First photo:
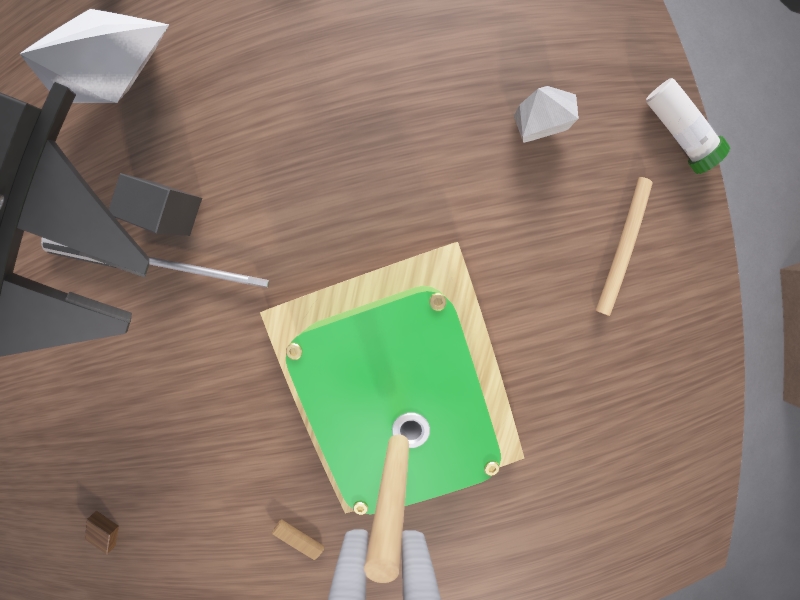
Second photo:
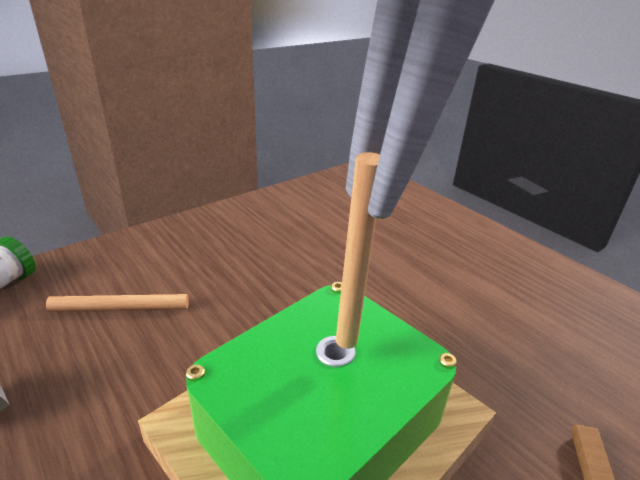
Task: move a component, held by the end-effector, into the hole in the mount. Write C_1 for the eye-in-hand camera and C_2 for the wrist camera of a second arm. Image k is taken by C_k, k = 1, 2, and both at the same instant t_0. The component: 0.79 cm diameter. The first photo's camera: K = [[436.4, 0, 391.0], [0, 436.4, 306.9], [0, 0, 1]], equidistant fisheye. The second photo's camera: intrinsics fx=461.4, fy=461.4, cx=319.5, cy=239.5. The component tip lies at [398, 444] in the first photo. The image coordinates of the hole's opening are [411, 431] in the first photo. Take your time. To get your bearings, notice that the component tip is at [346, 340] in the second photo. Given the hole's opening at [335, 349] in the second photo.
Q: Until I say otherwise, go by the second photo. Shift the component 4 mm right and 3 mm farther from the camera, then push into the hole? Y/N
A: No. That move goes the wrong way. Swing the component's rear end 2° farther from the camera, pivoting on its tip. Shift the component 4 mm left and 3 mm farther from the camera. Then push it straight in.
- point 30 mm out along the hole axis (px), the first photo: [412, 467]
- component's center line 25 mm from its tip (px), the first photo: [394, 476]
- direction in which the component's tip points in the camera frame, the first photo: [0.07, -0.12, 0.99]
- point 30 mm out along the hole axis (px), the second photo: [341, 287]
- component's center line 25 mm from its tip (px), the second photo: [353, 288]
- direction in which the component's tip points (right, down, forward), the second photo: [-0.06, 0.81, 0.58]
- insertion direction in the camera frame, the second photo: [-0.04, 0.84, 0.55]
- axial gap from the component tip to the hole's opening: 9 mm
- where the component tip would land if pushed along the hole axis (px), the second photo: [345, 357]
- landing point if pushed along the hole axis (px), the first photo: [398, 434]
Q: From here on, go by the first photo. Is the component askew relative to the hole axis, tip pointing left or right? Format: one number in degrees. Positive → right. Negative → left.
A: 3
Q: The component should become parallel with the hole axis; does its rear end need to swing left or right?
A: right
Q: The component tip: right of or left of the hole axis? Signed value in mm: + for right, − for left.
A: -5
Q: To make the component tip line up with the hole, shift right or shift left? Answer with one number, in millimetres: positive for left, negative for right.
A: -5
